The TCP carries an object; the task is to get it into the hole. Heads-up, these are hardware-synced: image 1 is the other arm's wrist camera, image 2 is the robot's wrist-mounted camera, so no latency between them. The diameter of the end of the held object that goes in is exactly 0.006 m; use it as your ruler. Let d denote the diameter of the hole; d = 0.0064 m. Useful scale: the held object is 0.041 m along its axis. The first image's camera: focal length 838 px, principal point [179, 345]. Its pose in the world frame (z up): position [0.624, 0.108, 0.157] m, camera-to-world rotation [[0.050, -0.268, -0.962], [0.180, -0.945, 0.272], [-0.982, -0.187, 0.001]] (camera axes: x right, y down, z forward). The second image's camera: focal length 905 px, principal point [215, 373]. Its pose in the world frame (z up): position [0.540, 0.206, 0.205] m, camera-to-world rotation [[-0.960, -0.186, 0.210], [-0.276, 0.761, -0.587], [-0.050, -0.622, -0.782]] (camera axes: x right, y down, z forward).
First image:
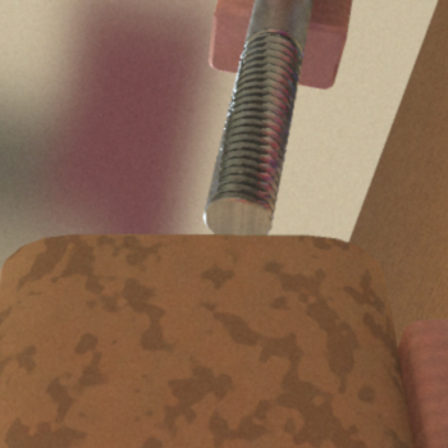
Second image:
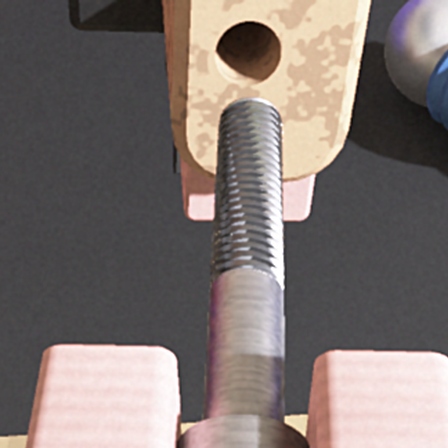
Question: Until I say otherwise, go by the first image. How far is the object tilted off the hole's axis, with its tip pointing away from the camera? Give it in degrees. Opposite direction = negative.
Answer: 5.1
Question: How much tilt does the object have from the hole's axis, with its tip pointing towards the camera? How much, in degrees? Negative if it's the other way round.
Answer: -5.1
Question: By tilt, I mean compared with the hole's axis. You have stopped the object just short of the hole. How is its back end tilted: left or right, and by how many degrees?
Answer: Right, 11.1°
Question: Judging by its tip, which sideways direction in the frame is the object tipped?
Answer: Left
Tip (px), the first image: [236, 222]
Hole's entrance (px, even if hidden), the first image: [194, 282]
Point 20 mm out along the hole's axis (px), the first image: [194, 119]
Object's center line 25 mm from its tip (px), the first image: [278, 27]
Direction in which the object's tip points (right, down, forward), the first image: [-0.20, 0.85, -0.49]
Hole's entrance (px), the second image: [248, 54]
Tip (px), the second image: [250, 121]
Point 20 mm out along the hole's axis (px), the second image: [272, 162]
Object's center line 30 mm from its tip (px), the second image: [244, 386]
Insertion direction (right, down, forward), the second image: [-0.07, -0.68, 0.73]
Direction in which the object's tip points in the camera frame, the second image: [0.04, -0.81, 0.59]
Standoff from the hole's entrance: 7 mm
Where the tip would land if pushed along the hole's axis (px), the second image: [243, 89]
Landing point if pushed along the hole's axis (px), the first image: [239, 281]
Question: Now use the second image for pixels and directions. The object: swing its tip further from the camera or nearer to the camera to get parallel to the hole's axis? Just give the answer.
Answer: Further
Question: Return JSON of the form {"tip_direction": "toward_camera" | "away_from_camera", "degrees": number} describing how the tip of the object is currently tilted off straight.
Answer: {"tip_direction": "toward_camera", "degrees": 9.0}
